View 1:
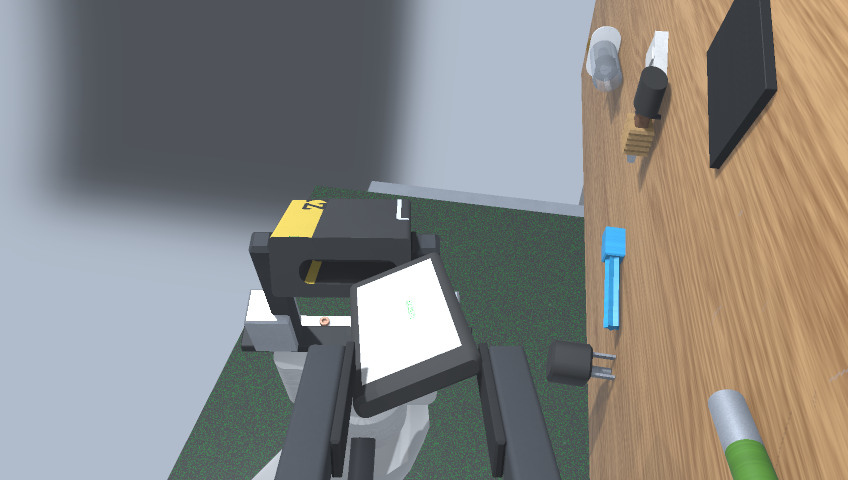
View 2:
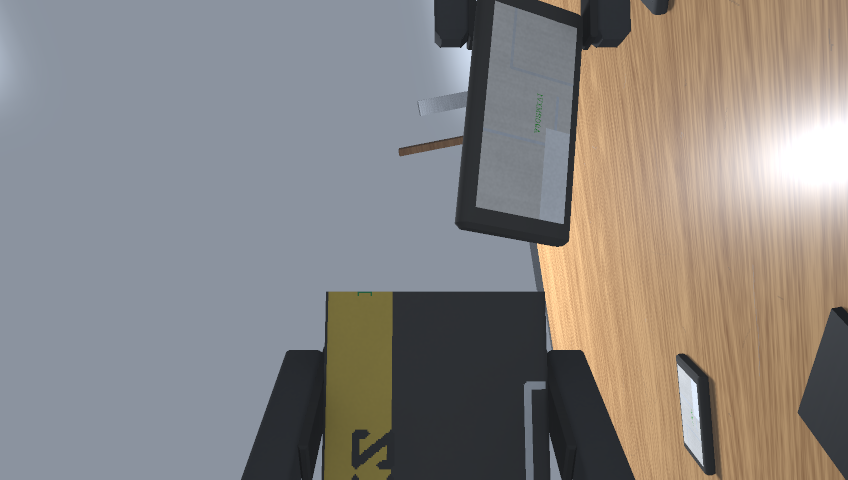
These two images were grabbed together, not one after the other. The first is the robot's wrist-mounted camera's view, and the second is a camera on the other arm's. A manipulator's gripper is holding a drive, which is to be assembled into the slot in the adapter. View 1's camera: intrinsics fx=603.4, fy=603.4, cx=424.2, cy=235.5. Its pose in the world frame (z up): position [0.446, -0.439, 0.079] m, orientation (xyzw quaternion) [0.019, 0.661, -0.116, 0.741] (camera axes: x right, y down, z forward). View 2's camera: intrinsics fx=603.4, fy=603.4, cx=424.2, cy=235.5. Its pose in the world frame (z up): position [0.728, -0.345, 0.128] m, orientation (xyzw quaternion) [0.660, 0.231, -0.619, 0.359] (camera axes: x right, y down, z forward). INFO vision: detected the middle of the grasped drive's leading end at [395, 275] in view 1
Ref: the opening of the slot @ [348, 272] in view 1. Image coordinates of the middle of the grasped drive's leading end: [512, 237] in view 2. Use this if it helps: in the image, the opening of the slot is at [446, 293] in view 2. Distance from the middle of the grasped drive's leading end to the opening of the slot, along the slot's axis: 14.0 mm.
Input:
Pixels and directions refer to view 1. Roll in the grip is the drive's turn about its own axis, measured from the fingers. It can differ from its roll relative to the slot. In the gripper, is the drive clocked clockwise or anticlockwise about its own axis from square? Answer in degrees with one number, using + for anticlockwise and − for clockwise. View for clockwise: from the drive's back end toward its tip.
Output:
22
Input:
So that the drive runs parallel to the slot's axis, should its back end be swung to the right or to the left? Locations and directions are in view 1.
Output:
Left
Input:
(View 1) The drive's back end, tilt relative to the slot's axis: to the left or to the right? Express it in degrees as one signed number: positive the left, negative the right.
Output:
-6
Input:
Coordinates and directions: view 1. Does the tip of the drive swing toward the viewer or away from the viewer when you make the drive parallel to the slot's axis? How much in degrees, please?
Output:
Toward, 2 degrees
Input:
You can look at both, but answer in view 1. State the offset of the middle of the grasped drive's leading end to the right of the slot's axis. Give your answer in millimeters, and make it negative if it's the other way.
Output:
15.6
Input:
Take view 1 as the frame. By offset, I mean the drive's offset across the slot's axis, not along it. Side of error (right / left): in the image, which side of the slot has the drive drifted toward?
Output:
Right
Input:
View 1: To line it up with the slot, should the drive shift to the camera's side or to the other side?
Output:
the other side
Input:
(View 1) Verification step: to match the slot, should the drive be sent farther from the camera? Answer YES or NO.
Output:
YES
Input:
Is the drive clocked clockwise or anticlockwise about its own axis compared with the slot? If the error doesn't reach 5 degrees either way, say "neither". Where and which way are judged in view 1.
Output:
Anticlockwise
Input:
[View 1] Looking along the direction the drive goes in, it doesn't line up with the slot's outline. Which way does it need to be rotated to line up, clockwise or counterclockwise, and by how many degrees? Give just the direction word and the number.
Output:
clockwise 22
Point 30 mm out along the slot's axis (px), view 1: [338, 314]
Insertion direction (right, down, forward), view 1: [-0.02, -0.36, 0.93]
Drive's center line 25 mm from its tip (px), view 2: [520, 140]
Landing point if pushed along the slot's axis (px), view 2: [514, 295]
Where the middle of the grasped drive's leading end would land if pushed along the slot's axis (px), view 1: [396, 257]
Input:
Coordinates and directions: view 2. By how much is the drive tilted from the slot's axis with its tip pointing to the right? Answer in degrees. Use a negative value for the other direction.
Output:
-6
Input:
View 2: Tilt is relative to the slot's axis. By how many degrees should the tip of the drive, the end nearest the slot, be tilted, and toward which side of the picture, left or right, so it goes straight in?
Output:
6° to the right
